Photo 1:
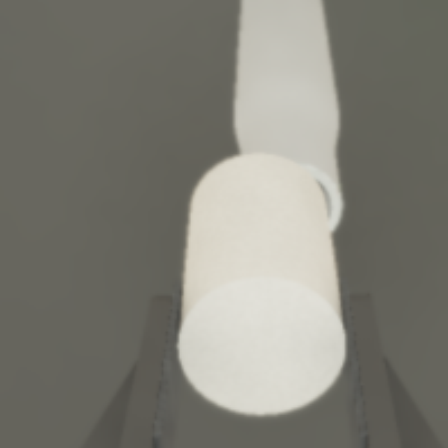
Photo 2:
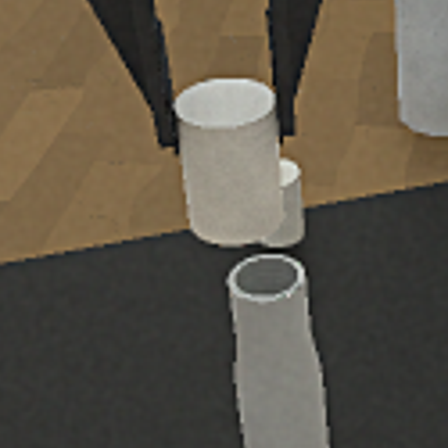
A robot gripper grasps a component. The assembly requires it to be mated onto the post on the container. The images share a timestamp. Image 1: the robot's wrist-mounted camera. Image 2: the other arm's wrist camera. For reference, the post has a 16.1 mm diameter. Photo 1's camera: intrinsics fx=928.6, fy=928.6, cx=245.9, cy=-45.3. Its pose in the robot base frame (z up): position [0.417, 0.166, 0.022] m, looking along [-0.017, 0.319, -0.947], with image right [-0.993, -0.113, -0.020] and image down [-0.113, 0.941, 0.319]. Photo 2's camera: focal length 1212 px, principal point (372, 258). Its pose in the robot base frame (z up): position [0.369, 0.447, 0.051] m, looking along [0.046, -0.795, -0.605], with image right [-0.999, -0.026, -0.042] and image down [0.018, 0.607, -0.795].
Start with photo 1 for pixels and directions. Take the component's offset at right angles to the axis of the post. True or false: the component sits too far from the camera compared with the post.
False
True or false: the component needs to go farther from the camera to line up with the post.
True
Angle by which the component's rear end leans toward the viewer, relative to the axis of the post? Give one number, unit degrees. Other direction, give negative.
0
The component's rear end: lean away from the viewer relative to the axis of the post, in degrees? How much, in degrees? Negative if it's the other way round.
0
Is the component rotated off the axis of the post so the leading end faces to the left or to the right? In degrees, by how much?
1° left
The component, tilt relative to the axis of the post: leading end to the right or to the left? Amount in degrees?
1° left
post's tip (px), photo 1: (290, 207)
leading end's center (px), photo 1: (258, 212)
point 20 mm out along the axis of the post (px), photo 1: (294, 291)
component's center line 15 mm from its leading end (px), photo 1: (260, 278)
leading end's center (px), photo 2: (237, 218)
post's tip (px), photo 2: (266, 276)
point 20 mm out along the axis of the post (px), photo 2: (256, 197)
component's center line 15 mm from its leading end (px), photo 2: (230, 157)
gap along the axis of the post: 11 mm
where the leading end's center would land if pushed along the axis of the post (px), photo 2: (242, 260)
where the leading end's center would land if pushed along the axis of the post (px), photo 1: (259, 171)
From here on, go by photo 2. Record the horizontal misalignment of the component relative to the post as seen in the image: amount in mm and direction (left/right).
5 mm left
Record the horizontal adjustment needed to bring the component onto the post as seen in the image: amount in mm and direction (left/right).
5 mm right
